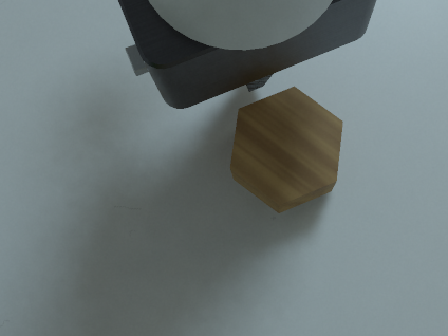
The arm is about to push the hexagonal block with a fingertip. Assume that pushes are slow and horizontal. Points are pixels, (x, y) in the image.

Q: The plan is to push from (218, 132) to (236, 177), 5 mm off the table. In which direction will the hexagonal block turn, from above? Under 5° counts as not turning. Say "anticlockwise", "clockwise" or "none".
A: anticlockwise
